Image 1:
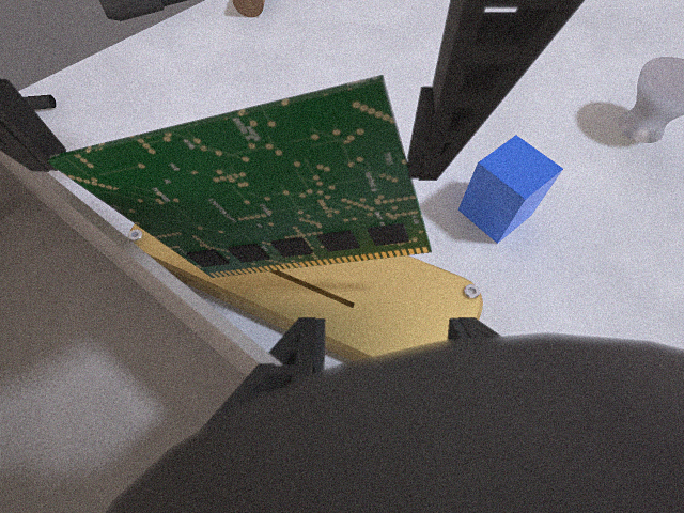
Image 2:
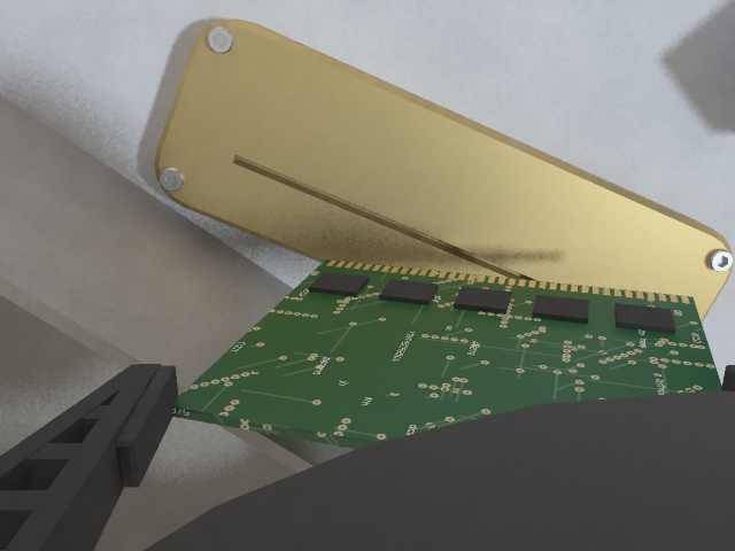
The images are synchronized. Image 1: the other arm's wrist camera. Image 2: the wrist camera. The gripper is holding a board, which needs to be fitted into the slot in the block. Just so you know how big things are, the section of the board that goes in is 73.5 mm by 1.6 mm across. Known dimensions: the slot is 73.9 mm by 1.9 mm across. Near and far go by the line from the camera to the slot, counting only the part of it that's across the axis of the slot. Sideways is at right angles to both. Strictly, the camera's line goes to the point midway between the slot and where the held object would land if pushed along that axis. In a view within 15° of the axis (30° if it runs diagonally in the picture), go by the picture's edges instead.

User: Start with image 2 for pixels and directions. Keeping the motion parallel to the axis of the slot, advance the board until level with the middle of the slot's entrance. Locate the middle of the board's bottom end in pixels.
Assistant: (483, 257)

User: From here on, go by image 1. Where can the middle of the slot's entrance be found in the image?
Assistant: (259, 264)

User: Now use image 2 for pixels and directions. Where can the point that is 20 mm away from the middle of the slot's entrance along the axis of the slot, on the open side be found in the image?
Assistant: (396, 250)

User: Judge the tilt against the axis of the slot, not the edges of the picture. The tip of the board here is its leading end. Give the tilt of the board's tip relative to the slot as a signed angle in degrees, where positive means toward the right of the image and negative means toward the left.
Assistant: +17°

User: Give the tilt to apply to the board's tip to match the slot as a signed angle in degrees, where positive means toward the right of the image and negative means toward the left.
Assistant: -17°

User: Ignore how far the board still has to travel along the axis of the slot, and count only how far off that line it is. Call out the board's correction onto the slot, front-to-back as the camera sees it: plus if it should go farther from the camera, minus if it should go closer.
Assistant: -15 mm

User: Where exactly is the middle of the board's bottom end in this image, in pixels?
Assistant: (496, 280)

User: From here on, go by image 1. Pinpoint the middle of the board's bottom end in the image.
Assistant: (313, 264)

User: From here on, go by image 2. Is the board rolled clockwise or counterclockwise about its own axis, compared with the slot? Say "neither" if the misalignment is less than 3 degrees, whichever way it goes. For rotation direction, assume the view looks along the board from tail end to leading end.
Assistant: counterclockwise

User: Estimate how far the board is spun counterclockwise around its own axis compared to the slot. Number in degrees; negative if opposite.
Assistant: +23

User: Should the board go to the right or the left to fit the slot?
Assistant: It should go to the left.

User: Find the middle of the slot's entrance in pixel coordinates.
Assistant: (392, 224)

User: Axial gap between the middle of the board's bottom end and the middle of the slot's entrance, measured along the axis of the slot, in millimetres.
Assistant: 16 mm

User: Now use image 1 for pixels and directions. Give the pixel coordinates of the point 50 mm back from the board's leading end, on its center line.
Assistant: (228, 166)

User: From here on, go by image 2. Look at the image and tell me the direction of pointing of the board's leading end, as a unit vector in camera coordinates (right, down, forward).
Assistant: [0.29, -0.33, 0.90]

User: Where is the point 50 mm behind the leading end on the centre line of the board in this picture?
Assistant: (450, 404)

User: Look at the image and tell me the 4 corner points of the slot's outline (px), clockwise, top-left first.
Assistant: (240, 156), (537, 280), (533, 287), (237, 165)

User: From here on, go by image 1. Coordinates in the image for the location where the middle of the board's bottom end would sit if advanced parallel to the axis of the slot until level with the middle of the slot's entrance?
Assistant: (315, 285)
